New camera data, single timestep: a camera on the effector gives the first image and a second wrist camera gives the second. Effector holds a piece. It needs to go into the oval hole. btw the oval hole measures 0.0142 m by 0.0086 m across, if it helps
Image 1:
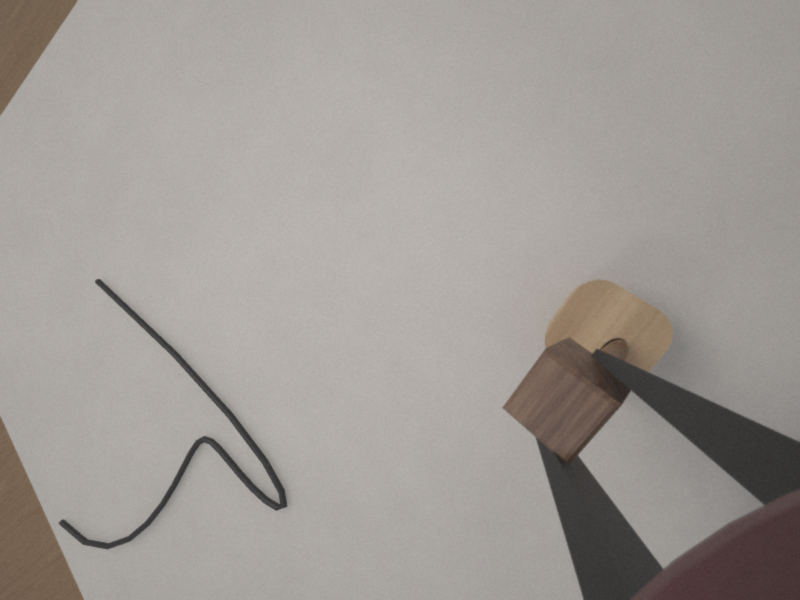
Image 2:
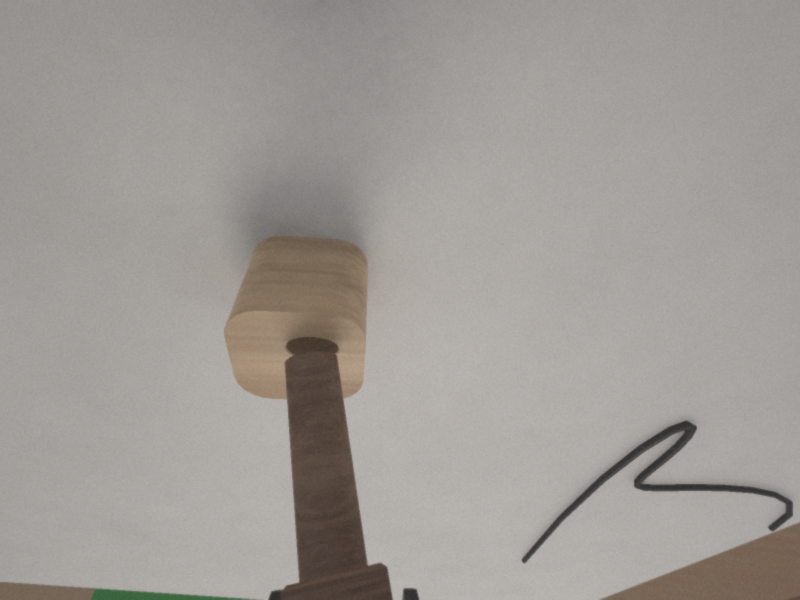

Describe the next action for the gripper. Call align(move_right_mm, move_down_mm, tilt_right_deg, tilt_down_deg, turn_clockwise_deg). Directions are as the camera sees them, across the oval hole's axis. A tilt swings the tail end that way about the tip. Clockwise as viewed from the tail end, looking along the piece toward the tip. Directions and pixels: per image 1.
align(0.0, 0.0, 16, -3, 0)
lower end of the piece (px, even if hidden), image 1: [613, 355]
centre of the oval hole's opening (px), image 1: [611, 354]
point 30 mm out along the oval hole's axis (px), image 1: [624, 367]
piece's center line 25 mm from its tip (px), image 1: [599, 368]
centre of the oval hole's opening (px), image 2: [312, 348]
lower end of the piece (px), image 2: [311, 357]
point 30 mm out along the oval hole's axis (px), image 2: [296, 450]
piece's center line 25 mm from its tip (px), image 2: [320, 450]
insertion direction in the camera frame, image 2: [-0.04, -0.67, 0.74]
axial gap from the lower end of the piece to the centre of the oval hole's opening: 3.1 mm
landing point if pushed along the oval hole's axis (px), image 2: [312, 348]
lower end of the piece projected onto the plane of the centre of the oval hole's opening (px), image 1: [611, 354]
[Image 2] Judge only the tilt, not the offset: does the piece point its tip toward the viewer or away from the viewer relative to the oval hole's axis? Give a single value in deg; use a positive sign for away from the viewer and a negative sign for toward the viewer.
-10
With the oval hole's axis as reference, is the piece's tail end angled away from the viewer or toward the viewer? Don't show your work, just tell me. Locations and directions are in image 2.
away
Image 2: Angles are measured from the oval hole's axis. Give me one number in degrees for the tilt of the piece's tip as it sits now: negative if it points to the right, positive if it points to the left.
+13°
